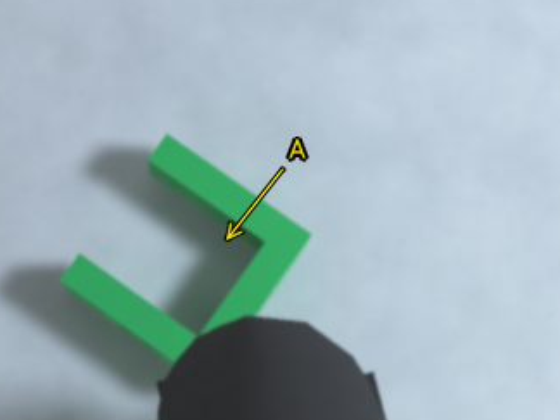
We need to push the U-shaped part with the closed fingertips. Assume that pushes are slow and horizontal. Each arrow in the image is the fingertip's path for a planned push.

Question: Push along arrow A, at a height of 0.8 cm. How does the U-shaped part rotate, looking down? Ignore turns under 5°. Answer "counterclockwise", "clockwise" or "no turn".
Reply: no turn
